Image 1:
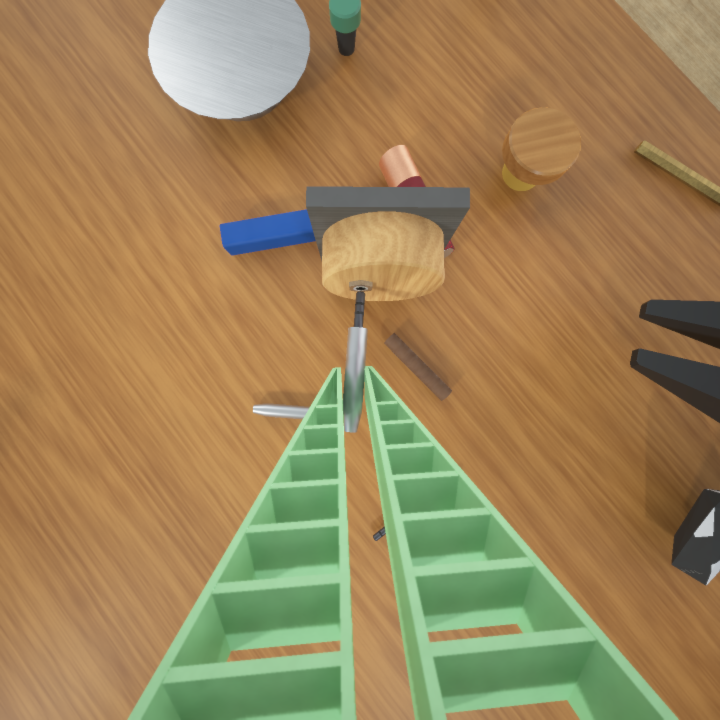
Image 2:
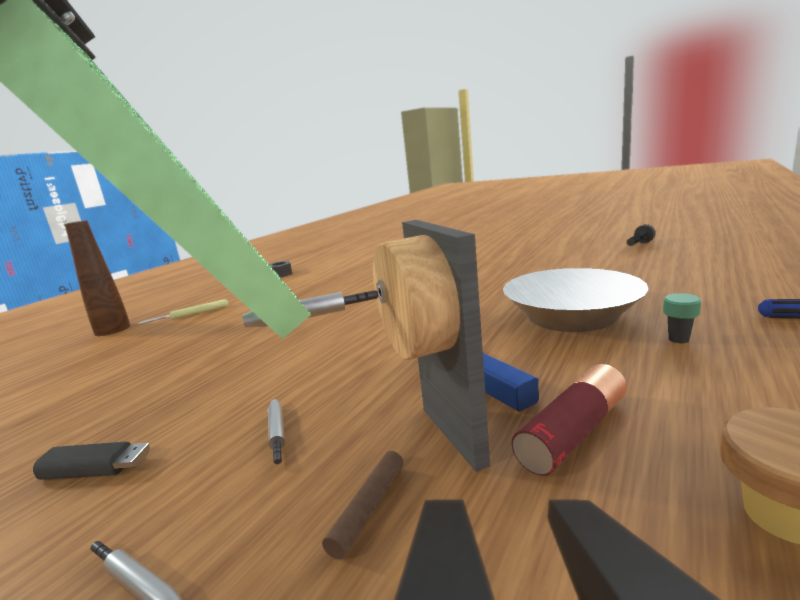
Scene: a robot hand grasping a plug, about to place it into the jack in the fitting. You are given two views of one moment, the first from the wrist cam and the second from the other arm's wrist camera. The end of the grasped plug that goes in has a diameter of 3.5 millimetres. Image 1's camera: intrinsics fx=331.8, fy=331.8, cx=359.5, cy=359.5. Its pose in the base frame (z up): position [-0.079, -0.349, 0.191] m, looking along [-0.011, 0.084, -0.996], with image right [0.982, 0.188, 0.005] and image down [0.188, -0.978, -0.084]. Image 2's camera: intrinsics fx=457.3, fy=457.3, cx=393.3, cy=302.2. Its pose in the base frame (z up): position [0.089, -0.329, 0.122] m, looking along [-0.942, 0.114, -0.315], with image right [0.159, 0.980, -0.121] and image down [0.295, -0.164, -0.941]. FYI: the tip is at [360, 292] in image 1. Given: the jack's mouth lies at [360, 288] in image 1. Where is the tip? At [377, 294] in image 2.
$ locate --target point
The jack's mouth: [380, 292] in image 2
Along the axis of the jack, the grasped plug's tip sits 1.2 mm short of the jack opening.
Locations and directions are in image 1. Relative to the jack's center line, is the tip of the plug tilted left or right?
Right
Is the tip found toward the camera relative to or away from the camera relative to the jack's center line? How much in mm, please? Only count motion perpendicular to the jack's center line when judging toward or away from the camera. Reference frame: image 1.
1 mm away
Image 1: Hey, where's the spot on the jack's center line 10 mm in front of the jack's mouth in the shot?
[360, 314]
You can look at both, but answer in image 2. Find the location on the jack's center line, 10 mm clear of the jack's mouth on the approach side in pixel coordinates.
[356, 297]
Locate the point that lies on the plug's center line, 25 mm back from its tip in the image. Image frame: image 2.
[314, 306]
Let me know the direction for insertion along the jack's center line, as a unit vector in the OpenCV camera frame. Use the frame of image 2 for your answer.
[0.93, -0.22, 0.29]
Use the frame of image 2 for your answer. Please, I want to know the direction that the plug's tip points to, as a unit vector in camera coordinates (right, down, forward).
[0.95, -0.20, 0.22]
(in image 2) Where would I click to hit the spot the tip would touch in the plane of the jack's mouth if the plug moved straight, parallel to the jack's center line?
[380, 293]
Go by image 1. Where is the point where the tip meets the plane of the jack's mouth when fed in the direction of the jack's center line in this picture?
[360, 289]
